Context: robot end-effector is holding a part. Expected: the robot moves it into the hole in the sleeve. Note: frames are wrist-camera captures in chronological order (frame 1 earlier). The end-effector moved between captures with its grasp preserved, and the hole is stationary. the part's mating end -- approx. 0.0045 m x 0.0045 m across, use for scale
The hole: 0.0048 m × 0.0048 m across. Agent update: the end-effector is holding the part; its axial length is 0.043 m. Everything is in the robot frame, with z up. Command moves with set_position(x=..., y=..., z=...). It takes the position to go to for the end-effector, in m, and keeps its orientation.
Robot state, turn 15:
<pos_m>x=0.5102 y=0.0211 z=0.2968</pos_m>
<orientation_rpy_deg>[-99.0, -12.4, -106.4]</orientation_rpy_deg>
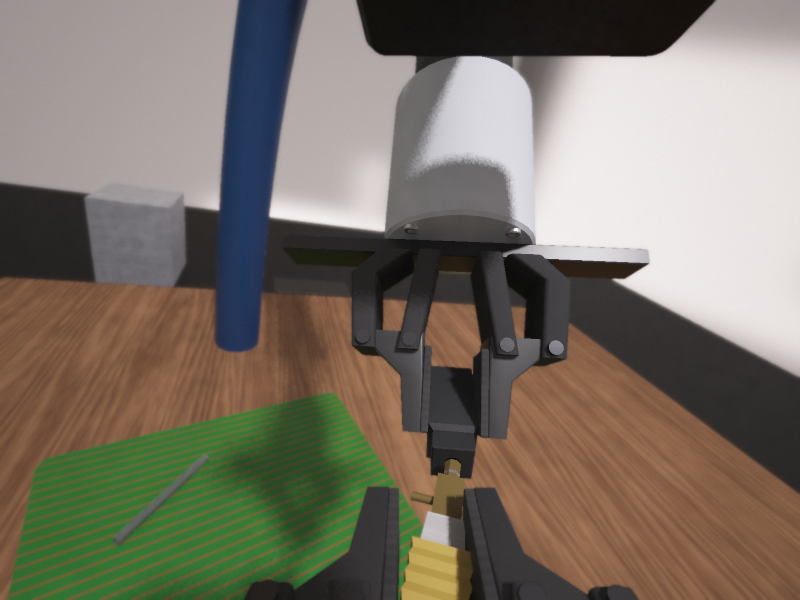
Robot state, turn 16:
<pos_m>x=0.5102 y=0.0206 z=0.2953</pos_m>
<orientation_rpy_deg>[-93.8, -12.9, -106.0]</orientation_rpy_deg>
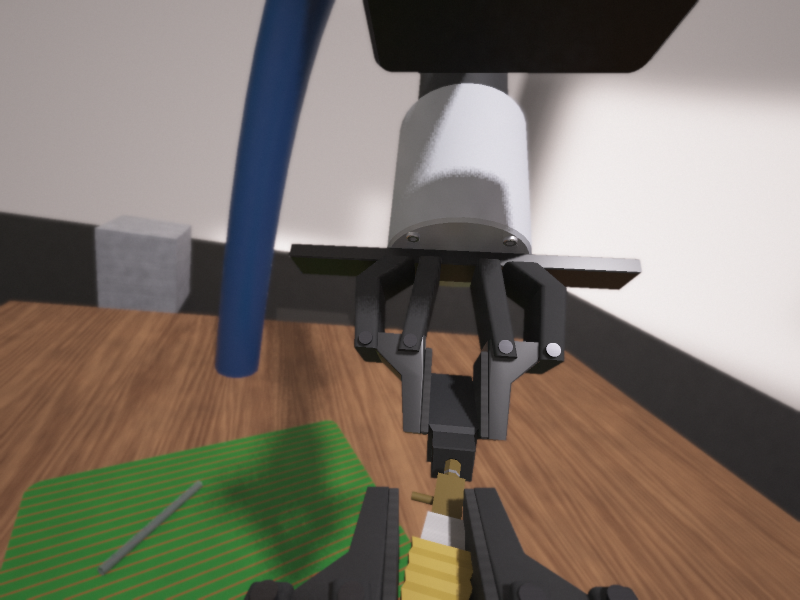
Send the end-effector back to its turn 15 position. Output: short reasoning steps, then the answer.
Now at x=0.5102 y=0.0206 z=0.2953
Move by x=0.0000 y=0.0005 z=0.0015
x: 0.5102 + 0.0000 = 0.5102
y: 0.0206 + 0.0005 = 0.0211
z: 0.2953 + 0.0015 = 0.2968
=> set_position(x=0.5102, y=0.0211, z=0.2968)
